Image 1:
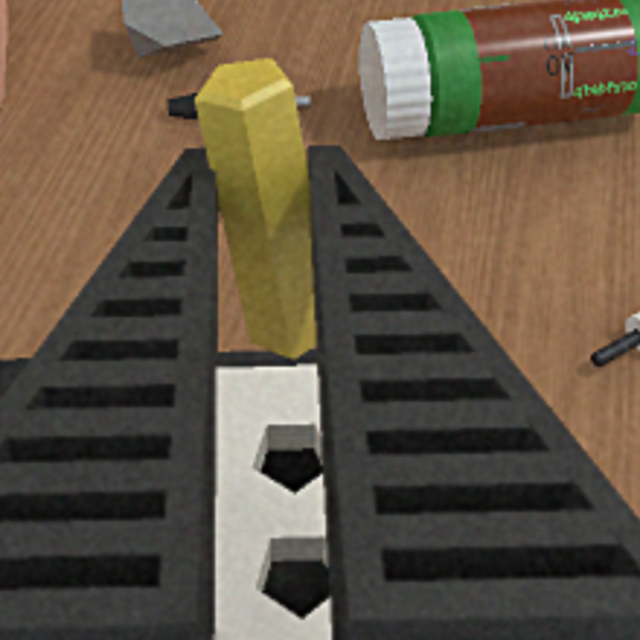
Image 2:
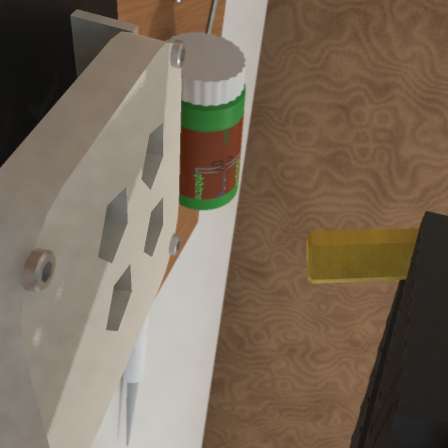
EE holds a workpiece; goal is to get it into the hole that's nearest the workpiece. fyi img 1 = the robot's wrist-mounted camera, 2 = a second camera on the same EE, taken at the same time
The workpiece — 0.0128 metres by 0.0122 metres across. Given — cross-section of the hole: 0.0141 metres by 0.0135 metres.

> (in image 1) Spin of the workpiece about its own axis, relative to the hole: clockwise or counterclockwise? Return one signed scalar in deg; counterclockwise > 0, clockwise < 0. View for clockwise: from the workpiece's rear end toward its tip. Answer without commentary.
-1
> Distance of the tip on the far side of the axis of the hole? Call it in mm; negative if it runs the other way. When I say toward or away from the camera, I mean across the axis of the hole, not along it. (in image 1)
0
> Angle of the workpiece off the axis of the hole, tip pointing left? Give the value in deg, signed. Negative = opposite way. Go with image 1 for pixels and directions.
-9
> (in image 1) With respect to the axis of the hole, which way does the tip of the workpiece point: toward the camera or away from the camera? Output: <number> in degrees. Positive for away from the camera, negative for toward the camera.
-10
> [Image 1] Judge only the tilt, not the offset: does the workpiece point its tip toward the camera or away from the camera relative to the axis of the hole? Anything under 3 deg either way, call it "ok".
toward
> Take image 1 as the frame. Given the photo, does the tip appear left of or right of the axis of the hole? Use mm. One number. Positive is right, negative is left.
0
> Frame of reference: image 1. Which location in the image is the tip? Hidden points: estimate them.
(293, 332)
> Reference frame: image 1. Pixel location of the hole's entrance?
(292, 454)
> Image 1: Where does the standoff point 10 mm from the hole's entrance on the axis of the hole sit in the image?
(292, 422)
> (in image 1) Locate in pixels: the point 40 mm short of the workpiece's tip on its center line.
(248, 106)
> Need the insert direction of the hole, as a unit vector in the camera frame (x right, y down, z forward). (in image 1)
[0.02, 0.74, 0.67]
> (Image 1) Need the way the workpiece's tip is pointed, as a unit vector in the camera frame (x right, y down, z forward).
[0.16, 0.84, 0.52]
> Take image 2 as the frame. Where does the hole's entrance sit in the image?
(154, 228)
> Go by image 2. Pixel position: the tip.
(307, 258)
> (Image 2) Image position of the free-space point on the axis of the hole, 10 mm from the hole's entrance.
(201, 237)
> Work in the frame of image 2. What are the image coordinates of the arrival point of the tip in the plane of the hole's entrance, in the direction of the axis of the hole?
(154, 228)
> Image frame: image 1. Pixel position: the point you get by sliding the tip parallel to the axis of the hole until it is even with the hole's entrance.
(292, 455)
